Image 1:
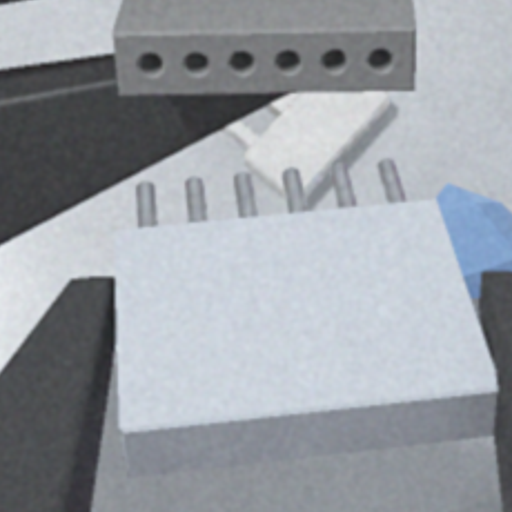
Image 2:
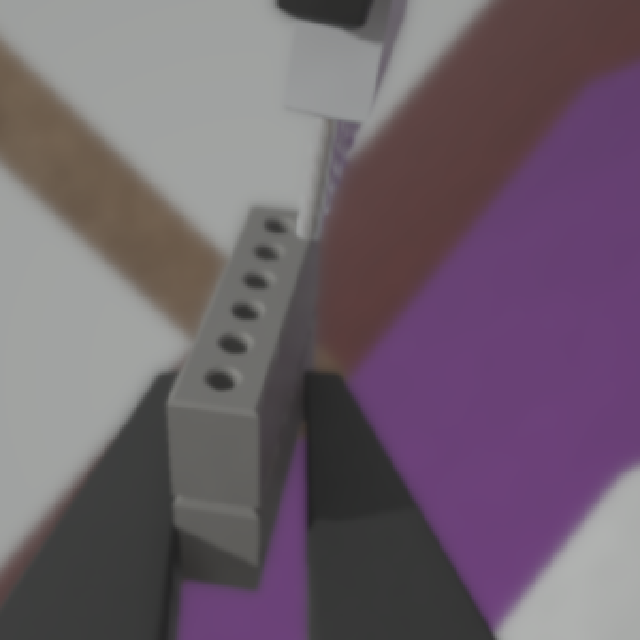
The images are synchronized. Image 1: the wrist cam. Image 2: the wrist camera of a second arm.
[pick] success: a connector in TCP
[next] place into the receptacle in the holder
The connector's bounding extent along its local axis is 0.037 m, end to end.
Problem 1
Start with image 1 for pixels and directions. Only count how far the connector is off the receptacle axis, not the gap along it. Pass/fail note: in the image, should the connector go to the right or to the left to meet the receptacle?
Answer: To the left

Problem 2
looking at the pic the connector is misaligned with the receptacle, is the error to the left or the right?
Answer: to the right

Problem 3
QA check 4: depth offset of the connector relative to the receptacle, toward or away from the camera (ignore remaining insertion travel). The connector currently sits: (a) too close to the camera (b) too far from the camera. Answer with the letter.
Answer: b

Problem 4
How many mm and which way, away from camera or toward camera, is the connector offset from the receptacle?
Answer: 7 mm away from the camera.

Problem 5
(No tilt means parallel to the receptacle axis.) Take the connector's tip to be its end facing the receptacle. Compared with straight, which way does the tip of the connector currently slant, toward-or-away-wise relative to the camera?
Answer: Toward the camera

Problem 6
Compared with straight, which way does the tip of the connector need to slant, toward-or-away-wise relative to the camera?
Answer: Away from the camera

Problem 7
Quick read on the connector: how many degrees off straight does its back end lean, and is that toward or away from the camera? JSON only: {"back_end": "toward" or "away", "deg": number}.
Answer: {"back_end": "away", "deg": 4.8}

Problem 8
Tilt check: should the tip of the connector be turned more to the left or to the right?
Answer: right

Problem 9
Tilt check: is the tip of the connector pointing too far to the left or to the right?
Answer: left

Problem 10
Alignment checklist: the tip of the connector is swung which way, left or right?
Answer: left
